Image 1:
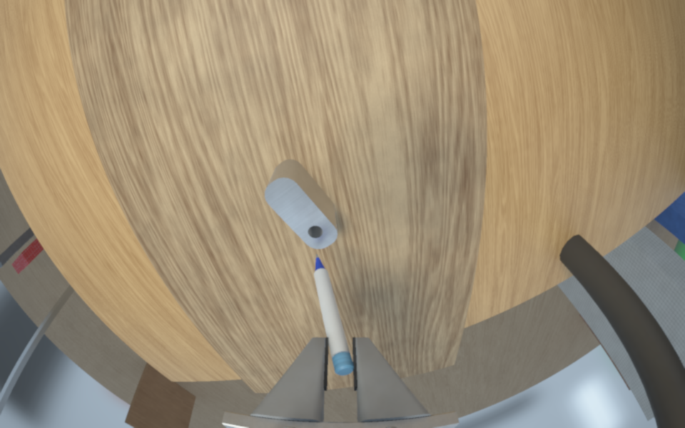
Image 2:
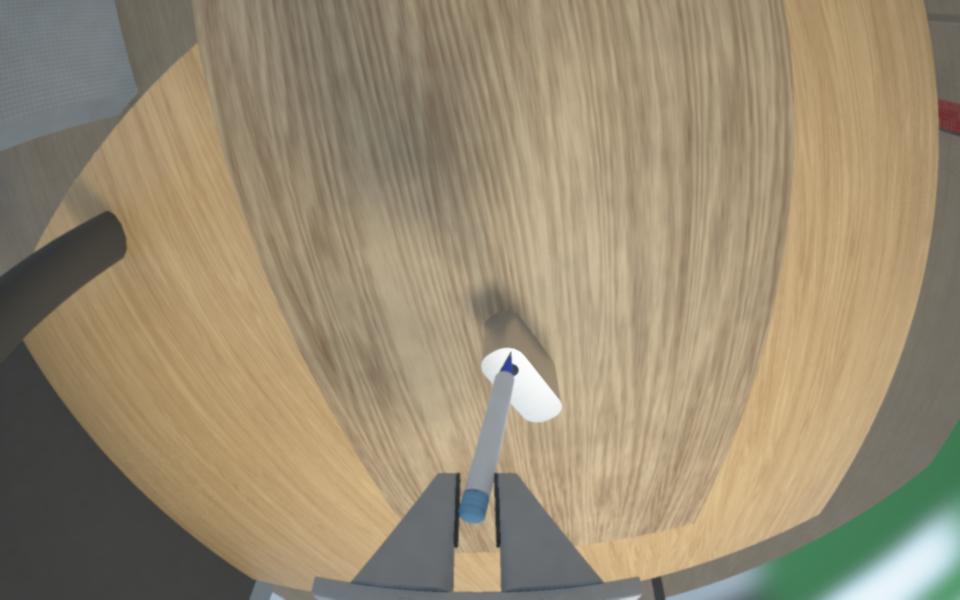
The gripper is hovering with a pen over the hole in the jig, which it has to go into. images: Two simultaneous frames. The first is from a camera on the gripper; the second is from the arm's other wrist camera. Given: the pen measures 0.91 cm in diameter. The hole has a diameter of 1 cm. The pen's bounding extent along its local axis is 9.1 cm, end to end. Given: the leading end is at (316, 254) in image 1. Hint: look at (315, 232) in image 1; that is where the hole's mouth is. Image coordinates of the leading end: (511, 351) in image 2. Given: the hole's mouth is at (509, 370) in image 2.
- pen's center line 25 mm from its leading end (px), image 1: (322, 278)
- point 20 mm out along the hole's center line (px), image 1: (314, 249)
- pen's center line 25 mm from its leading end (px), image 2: (503, 385)
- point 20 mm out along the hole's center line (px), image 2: (510, 396)
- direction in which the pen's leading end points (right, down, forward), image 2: [0.20, -0.48, 0.85]
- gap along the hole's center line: 4.3 mm
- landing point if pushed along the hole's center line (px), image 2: (510, 346)
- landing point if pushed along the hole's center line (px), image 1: (316, 250)
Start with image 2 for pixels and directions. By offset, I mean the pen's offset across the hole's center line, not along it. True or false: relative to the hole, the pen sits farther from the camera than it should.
False
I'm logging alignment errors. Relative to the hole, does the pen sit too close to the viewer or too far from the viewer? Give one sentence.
It sits too close to the viewer.
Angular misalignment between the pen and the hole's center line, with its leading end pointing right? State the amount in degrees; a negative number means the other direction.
8
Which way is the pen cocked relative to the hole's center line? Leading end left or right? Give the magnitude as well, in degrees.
8° right
